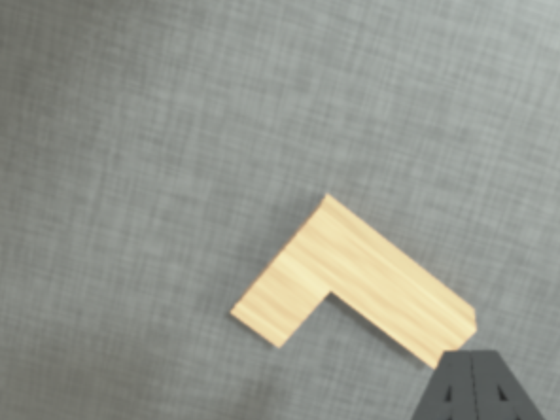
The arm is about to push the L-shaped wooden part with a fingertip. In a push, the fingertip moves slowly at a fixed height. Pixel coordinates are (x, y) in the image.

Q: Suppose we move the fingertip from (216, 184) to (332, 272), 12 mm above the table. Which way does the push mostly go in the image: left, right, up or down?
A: right

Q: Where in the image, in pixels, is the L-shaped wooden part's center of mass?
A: (353, 284)

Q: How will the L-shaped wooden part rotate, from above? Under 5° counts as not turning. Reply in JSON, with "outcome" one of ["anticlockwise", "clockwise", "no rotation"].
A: {"outcome": "no rotation"}
